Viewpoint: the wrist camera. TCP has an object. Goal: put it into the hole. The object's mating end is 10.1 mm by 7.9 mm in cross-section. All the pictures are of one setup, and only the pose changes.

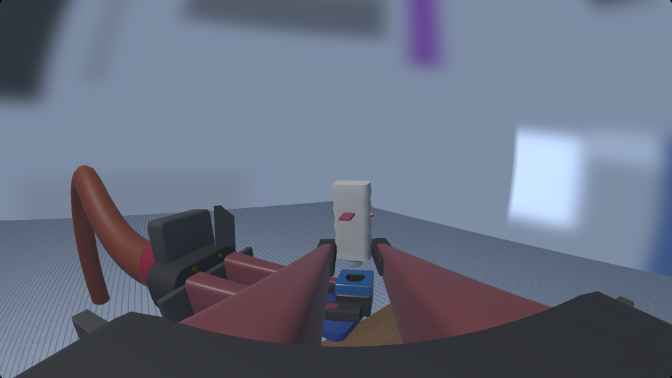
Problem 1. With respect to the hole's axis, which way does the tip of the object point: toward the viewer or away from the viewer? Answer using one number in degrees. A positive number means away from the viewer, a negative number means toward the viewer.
8
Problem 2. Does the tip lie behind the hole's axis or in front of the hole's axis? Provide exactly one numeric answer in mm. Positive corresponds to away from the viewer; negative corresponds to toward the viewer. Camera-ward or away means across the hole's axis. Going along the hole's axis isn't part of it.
-3

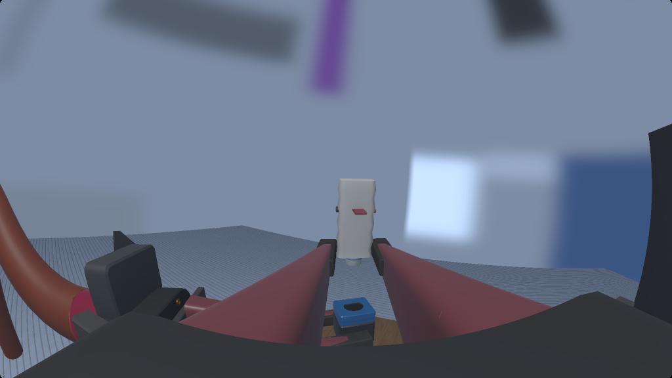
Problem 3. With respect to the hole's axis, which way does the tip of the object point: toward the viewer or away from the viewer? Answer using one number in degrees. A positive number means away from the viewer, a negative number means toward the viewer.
7
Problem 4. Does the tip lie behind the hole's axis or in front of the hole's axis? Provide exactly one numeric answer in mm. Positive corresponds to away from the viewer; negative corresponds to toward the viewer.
2

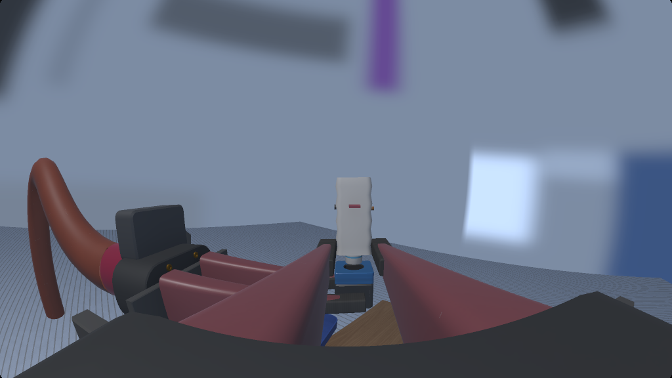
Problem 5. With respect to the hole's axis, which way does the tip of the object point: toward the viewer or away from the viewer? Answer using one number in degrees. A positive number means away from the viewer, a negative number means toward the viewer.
0
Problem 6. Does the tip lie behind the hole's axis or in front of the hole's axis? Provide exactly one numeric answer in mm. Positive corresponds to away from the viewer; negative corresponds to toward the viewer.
0

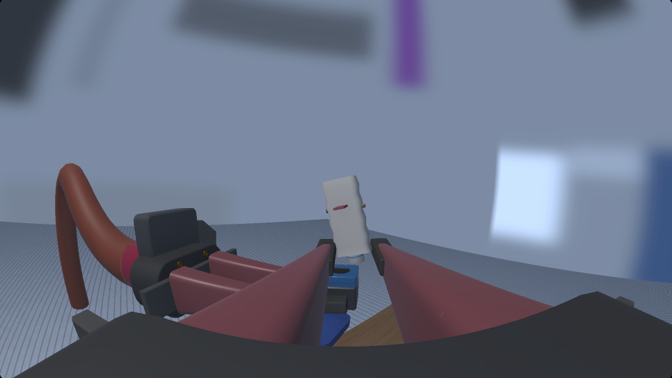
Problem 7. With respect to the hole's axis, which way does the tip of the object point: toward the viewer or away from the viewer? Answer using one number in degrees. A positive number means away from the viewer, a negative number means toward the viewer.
-2
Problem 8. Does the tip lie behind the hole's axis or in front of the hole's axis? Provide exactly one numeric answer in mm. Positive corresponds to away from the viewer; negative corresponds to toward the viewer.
-9

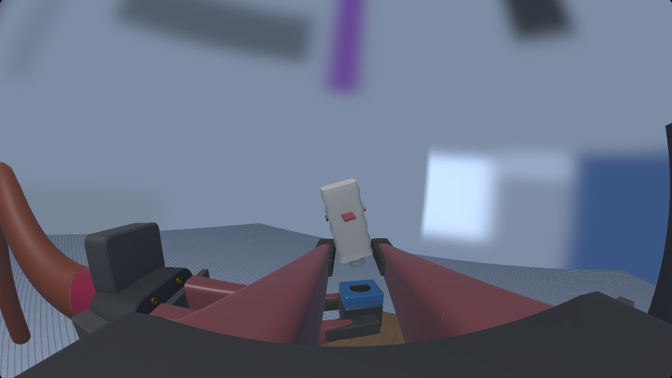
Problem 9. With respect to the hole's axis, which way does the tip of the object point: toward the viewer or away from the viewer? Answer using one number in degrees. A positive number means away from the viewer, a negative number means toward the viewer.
14
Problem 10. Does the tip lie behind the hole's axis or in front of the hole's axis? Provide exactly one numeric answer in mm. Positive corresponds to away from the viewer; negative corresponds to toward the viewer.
9

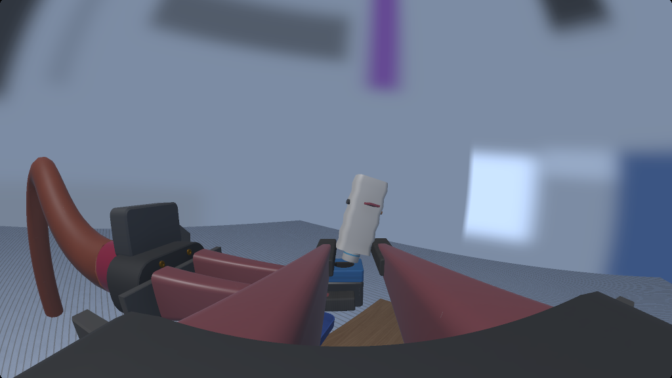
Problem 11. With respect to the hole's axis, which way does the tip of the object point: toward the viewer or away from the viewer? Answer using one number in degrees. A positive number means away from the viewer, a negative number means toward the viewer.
-8
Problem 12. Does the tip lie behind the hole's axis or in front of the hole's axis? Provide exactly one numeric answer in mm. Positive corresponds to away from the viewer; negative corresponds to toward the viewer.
0
